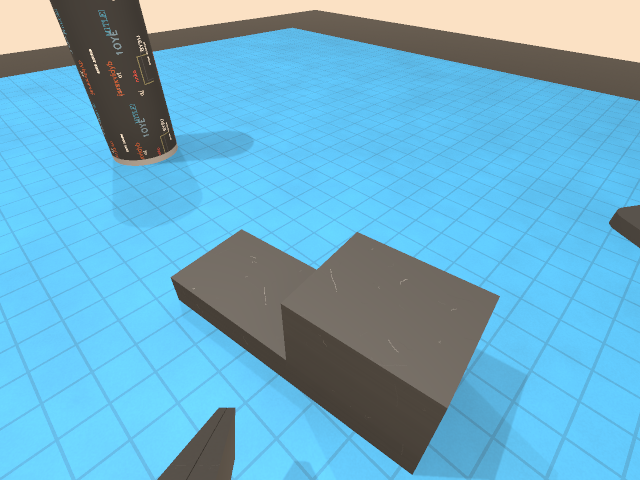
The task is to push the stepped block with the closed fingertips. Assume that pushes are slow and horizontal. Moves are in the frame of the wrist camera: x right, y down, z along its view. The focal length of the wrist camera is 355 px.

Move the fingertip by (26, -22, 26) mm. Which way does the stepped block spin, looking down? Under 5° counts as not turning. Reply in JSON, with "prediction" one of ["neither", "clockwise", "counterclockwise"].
{"prediction": "neither"}
